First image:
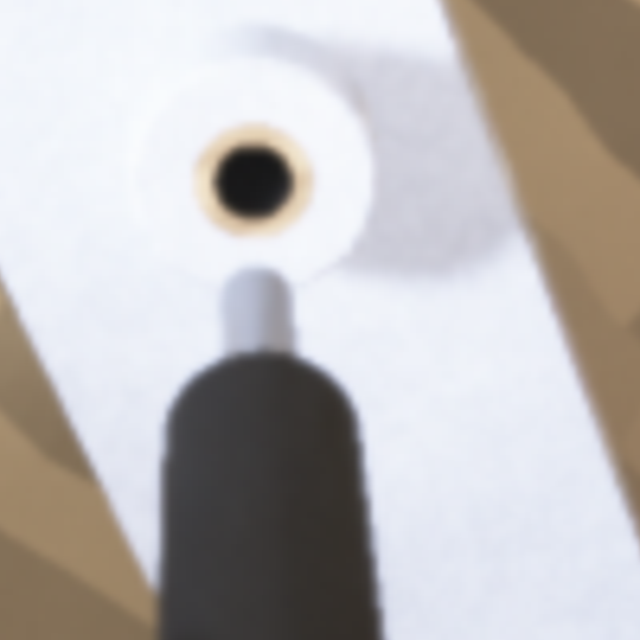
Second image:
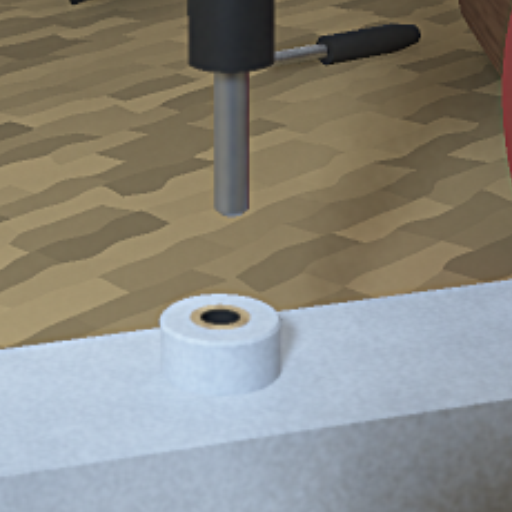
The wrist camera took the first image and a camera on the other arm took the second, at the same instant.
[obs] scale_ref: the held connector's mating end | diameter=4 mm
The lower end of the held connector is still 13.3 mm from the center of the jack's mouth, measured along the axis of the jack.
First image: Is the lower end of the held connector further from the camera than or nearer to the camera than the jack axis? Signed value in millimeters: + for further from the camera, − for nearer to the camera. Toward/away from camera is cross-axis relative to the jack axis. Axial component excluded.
1
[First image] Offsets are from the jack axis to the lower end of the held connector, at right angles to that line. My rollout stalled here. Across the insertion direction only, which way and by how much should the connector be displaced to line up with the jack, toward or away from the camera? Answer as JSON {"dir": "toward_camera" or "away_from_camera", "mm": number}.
{"dir": "toward_camera", "mm": 1}
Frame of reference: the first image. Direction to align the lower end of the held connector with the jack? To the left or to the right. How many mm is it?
0 mm
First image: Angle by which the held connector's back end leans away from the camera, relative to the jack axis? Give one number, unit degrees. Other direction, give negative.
0
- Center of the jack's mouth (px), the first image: [253, 182]
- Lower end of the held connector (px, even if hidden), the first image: [256, 294]
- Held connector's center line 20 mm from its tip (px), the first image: [263, 460]
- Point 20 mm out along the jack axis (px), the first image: [259, 320]
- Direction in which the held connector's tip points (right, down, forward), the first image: [-0.03, -0.51, 0.86]
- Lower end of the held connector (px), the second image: [231, 212]
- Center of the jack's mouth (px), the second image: [220, 317]
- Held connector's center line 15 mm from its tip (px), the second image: [231, 87]
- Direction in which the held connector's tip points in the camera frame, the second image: [0.05, 0.94, 0.33]
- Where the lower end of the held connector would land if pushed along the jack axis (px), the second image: [231, 317]
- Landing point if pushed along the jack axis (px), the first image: [252, 204]
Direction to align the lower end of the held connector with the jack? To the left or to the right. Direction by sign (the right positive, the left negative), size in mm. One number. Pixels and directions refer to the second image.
-1
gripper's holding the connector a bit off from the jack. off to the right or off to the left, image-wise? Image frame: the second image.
to the right
